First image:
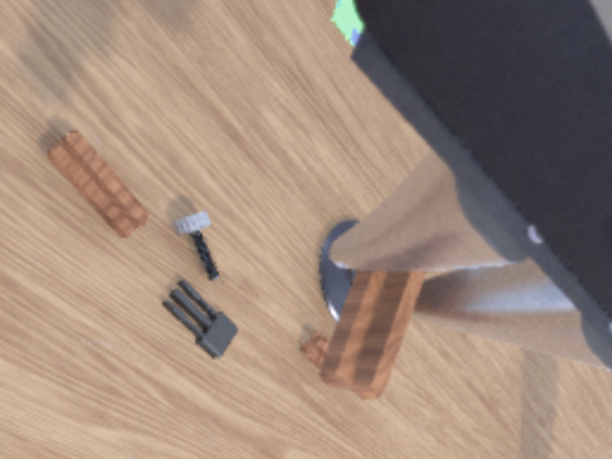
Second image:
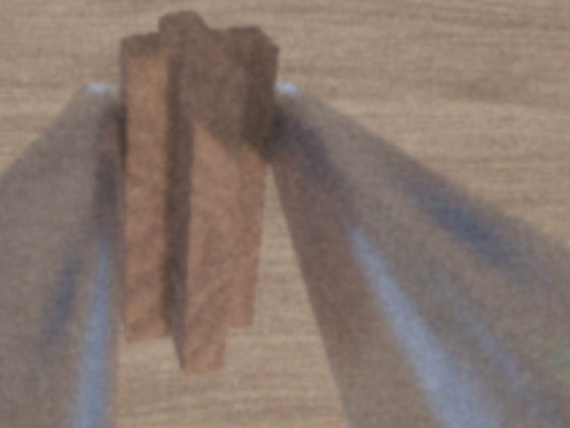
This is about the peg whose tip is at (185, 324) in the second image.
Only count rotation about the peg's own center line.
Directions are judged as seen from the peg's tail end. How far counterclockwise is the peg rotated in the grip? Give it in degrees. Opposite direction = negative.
10

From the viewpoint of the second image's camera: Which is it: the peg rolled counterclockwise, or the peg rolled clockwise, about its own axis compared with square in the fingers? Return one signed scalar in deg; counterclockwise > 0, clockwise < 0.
10
